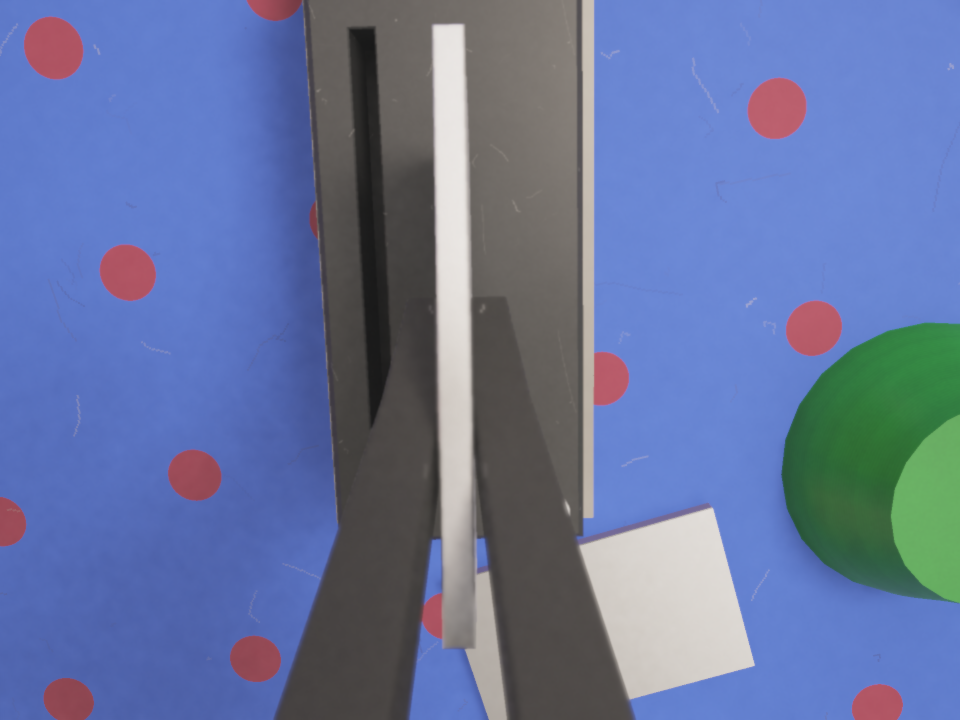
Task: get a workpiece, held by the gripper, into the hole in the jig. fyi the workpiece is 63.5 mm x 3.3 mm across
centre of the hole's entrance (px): (372, 238)
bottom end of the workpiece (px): (462, 353)
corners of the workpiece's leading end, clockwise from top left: (447, 150), (469, 149), (476, 561), (455, 562)
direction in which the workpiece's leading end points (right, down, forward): [-0.01, 0.04, 1.00]

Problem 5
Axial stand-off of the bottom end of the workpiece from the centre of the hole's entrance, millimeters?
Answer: Can't tell exactly when looking along the axis: about 8 to 22 mm. A look from the side would settle it.
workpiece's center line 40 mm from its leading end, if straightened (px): (449, 422)
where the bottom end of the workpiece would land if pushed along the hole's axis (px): (464, 342)

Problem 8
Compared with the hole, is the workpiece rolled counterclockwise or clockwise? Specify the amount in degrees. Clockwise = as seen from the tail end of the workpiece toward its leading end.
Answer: 0°

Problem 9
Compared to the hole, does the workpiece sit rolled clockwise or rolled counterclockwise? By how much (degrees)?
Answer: 0°

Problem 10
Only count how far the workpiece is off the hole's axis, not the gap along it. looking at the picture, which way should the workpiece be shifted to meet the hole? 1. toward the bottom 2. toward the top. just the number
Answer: 2

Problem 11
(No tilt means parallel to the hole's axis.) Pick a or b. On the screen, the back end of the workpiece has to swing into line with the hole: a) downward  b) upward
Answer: a

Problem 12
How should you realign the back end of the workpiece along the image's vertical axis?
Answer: Tilt it down

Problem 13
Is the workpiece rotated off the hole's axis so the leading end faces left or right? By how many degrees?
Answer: left, 1°
